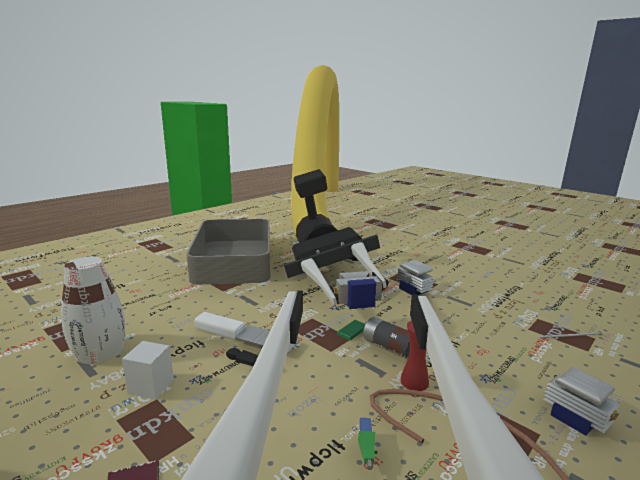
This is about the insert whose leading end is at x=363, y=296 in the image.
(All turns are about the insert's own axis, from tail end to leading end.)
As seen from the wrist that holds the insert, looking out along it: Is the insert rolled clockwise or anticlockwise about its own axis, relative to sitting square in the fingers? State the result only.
Anticlockwise

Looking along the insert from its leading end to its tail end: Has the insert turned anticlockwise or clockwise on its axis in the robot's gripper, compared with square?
Clockwise
